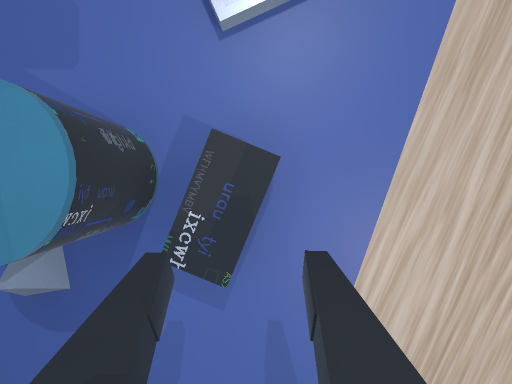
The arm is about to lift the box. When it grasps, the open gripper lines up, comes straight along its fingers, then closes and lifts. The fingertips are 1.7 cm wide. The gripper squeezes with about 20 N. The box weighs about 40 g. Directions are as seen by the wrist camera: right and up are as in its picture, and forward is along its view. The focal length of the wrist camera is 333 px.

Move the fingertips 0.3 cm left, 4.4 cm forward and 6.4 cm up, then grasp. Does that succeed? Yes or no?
No

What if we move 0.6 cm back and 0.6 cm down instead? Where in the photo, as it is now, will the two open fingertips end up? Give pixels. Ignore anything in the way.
[167, 283] and [305, 282]

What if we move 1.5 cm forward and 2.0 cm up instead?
[179, 213] and [298, 212]

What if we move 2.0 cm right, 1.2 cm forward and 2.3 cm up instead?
[225, 206] and [346, 205]

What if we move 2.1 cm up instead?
[171, 213] and [303, 211]
